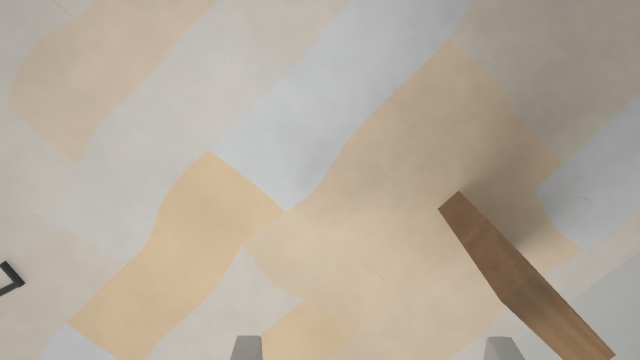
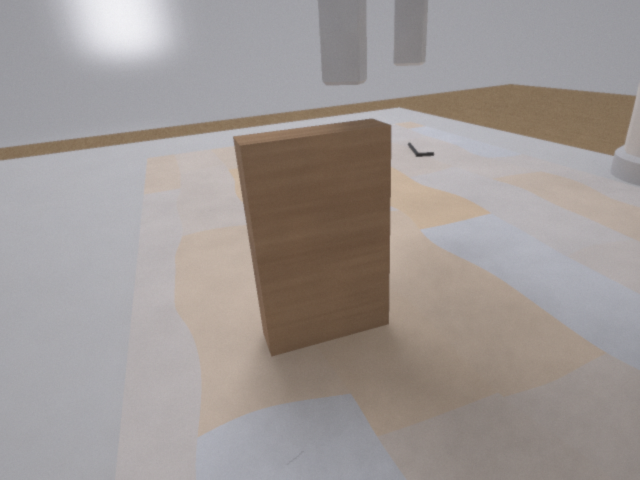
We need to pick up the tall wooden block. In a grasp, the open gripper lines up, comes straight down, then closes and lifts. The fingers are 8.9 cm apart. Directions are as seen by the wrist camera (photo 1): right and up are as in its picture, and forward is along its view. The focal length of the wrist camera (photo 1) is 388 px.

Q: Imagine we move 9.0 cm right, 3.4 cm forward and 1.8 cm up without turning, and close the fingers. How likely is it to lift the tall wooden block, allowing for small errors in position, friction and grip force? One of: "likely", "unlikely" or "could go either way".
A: likely
